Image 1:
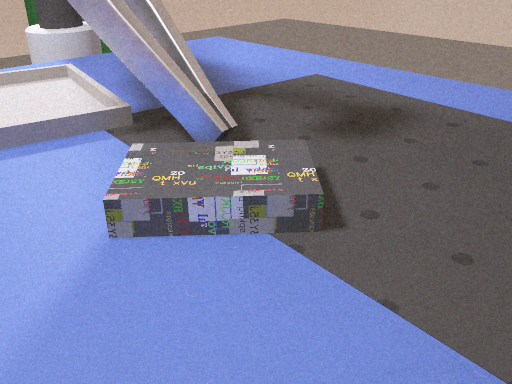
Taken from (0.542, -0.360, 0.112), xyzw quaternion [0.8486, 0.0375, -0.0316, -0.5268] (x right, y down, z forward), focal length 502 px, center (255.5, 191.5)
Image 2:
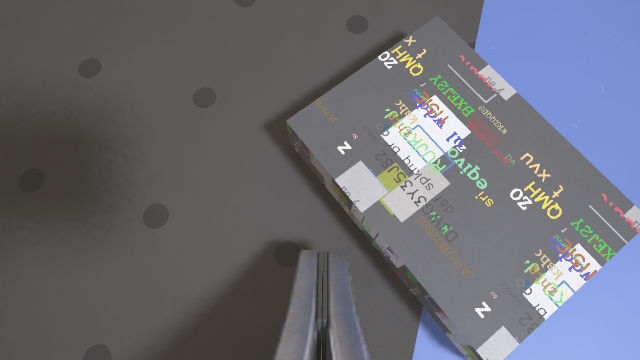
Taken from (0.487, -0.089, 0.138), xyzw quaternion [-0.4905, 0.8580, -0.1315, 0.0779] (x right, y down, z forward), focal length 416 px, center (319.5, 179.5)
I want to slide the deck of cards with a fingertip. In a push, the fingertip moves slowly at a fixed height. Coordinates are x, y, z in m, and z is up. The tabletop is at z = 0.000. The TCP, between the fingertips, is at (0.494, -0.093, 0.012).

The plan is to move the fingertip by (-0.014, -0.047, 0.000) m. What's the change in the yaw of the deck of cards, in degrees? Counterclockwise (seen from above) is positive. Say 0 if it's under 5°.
30
